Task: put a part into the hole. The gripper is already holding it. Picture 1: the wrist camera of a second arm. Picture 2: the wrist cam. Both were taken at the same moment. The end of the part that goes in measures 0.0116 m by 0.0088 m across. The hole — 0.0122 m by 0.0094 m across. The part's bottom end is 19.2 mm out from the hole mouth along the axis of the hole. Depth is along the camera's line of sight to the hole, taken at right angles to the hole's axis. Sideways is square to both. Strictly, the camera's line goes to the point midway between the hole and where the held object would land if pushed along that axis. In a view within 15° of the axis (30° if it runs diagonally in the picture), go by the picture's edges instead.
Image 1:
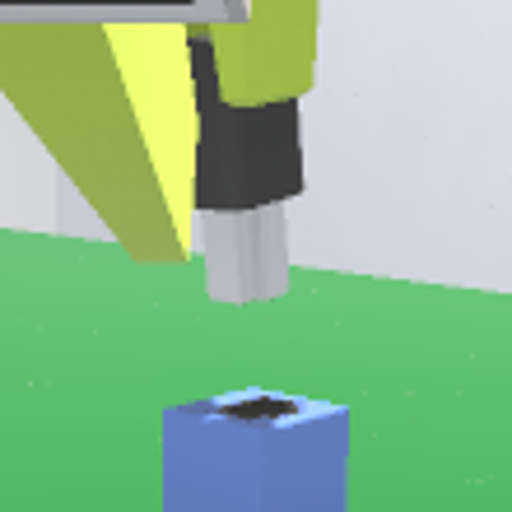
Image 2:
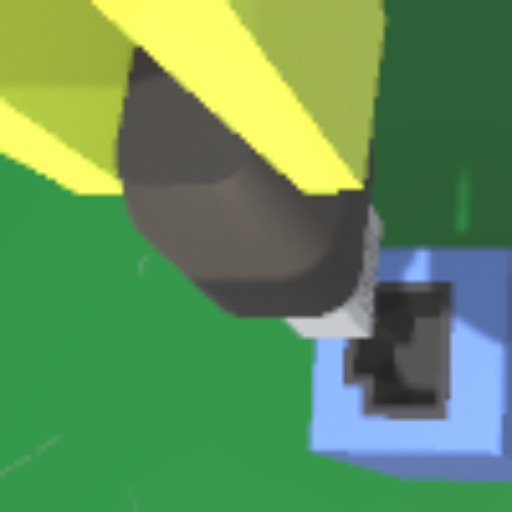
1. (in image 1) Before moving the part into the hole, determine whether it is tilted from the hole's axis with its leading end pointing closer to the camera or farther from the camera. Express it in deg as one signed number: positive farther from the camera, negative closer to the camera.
+7
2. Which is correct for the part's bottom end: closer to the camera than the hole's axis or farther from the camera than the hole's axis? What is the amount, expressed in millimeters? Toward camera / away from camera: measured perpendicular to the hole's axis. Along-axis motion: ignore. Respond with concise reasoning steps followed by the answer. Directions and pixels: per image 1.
Image 1: leading end at (250, 293), hole at (257, 407)
Image 2: leading end at (343, 280), hole at (407, 349)
Let g be the gap along the axis, d the offset away from image 1's camera, and s the offset to the right in image 1
s ≈ -1.4 mm
In image 1 it looks 17.9 mm out along the axis: 0.97 g + 0.23 d = 17.9
In image 2 it looks 8.5 mm out along the axis: 0.3 g - 0.89 d + 0.33 s = 8.5
Solving: g = 19.3 mm, d = -3.6 mm
=> Closer, 3.6 mm
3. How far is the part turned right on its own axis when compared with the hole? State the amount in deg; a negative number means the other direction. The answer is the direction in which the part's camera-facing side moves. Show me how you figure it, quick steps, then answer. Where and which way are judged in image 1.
Across its leading end, its midline runs from (229, 289) to (271, 296)
Matched to the hole, that would run from (229, 289) to (271, 296)
So it's rolled about 0°
=> 0
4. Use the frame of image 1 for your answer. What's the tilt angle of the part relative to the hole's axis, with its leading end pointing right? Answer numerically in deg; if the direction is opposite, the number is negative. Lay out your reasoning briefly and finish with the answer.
Leading end at (250, 293)
20 mm back along its center line: (239, 166)
If it were straight, that would be at (252, 164)
The difference has a component of 12.6 px left
At about 6.63 px/mm, that's 12.6 / 6.63 = 1.9 mm
Its rear end leans asin(1.9 / 20) = 5° that way, so its leading end points right
=> +5
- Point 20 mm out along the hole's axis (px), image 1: (259, 285)
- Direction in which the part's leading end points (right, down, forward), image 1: [0.04, 0.95, 0.32]
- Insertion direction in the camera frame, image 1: [-0.04, 0.98, 0.19]
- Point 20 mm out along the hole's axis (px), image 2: (351, 316)
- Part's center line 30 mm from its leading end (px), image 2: (233, 148)
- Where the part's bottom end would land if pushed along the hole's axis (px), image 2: (397, 315)
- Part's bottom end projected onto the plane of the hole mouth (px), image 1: (248, 412)
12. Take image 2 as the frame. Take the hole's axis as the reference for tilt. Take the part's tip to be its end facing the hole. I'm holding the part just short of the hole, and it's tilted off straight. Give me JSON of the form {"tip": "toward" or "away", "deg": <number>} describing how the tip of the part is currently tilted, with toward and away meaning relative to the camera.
{"tip": "toward", "deg": 5}
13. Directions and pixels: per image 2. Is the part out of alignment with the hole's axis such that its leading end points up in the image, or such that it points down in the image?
Down
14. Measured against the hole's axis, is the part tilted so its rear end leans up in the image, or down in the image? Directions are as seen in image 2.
Up
